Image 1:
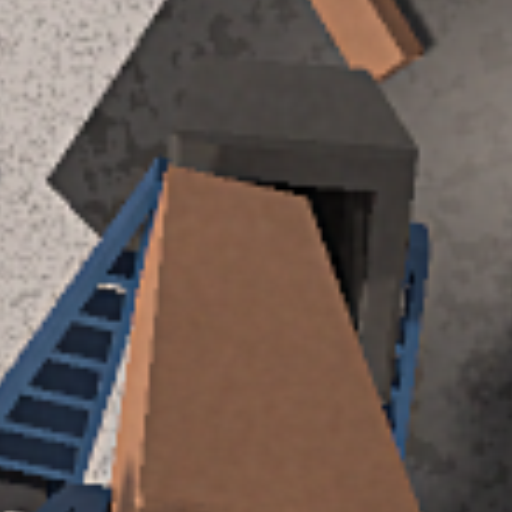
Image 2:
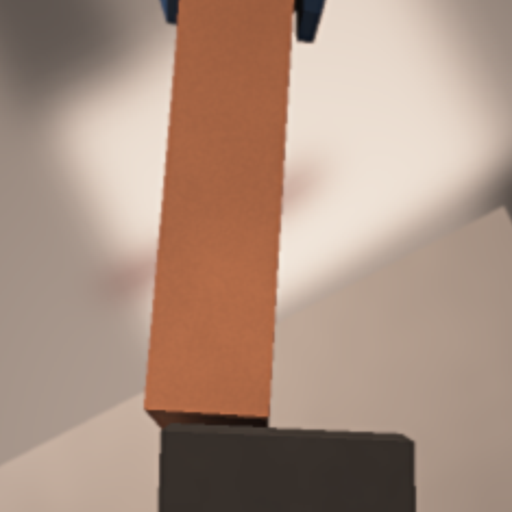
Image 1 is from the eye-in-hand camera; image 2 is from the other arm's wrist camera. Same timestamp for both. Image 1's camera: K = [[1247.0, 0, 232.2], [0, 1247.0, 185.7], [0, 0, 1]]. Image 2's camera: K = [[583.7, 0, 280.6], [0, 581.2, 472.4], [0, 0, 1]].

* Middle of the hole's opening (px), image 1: [291, 258]
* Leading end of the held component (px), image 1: [220, 246]
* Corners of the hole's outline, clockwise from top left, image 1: [223, 180], [373, 192], [358, 334], [212, 322]
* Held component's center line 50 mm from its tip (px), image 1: [230, 383]
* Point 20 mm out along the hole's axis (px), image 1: [296, 303]
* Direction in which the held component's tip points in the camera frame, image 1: [-0.03, -0.23, 0.97]
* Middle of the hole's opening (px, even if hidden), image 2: [272, 451]
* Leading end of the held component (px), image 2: [211, 427]
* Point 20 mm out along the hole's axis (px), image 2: [273, 340]
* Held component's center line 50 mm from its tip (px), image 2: [230, 165]
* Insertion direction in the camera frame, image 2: [-0.01, 0.99, -0.12]
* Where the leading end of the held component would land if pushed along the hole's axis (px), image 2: [211, 450]
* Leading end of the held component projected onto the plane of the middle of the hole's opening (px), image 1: [221, 239]
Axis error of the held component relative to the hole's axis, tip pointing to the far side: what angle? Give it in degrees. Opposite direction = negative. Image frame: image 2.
0
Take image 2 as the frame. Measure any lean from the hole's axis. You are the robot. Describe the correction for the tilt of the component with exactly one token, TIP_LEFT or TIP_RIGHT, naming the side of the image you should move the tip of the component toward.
TIP_RIGHT
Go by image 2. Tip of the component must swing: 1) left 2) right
2
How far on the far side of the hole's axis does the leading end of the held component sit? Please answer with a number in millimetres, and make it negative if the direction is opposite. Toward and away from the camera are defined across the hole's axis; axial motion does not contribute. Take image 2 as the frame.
1
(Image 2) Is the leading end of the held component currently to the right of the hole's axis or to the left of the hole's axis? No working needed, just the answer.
Left
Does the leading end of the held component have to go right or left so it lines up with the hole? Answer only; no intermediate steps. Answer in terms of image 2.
Right
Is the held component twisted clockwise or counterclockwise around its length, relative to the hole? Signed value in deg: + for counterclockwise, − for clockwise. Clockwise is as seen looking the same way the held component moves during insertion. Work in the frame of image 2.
-9
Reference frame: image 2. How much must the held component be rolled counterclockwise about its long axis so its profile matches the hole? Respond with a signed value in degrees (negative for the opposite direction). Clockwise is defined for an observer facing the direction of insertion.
9
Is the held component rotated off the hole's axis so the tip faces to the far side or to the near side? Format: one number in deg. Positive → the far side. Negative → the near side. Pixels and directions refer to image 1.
0
